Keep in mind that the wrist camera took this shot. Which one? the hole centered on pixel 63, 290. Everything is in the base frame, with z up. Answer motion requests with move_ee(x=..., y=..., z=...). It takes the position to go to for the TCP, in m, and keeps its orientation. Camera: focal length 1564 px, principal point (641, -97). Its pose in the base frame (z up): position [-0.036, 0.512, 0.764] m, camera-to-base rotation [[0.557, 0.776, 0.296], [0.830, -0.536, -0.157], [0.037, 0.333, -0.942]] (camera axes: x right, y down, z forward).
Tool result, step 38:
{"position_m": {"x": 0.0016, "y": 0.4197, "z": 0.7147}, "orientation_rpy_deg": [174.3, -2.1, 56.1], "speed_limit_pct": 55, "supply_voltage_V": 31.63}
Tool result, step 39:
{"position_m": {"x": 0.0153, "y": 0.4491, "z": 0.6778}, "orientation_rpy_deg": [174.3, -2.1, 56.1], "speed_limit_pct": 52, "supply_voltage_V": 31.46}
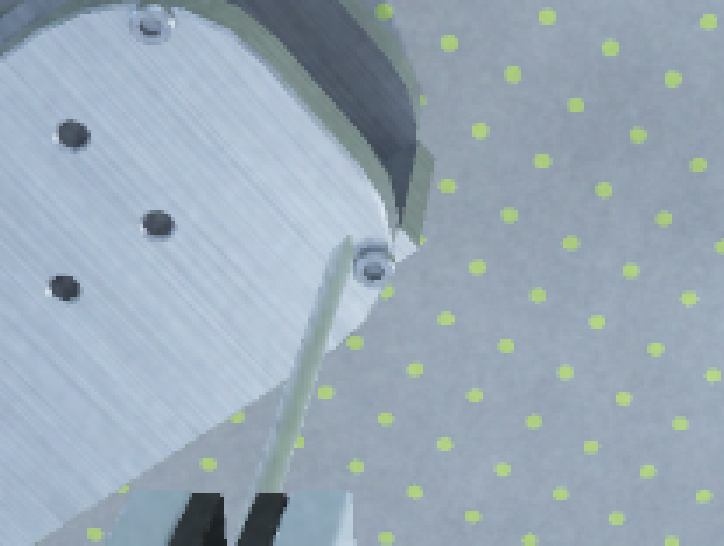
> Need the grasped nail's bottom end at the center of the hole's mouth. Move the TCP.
move_ee(x=0.0072, y=0.4191, z=0.6704)

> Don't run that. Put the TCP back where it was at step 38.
move_ee(x=0.0016, y=0.4197, z=0.7147)

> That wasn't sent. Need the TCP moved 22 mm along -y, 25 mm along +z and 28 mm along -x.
move_ee(x=-0.0127, y=0.4271, z=0.7028)

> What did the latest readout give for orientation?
[174.3, -2.1, 56.1]
